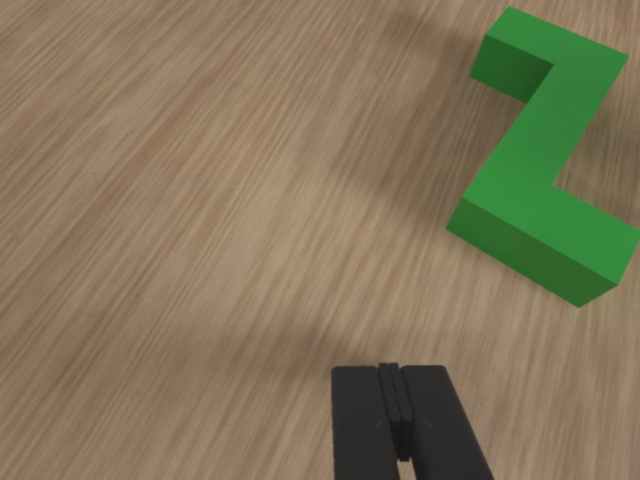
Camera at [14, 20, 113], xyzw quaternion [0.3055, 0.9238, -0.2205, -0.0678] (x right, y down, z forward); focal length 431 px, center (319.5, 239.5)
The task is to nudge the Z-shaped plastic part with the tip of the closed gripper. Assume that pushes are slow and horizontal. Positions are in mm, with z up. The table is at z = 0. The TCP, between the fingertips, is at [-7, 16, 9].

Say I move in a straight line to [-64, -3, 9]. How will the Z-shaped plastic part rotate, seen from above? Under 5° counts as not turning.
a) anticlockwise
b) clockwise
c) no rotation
c

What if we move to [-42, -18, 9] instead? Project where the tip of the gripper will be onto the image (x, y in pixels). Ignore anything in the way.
[403, 203]

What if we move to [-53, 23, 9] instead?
[544, 290]
